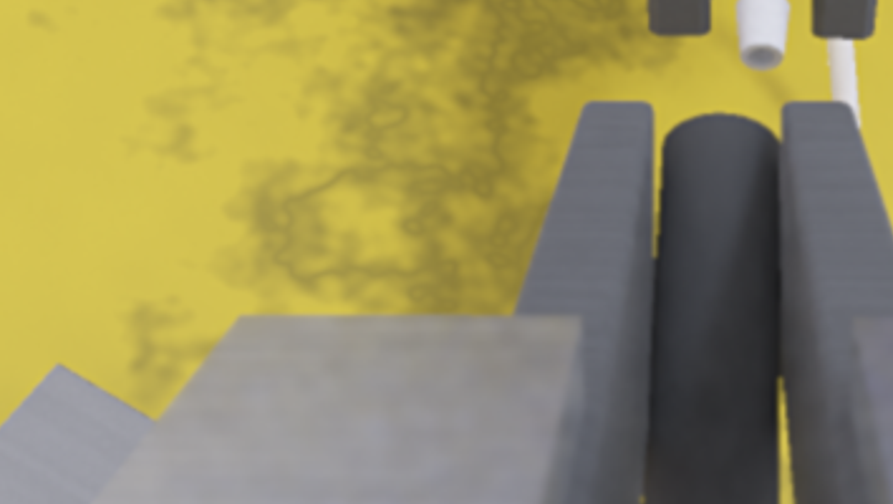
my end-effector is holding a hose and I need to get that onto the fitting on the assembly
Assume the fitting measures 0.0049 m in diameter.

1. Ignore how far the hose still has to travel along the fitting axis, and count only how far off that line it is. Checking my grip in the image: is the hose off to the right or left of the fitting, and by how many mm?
Left, 3.4 mm
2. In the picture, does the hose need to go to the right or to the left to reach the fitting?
It needs to go to the right.
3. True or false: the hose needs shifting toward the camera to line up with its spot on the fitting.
True
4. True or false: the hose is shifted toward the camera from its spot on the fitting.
False
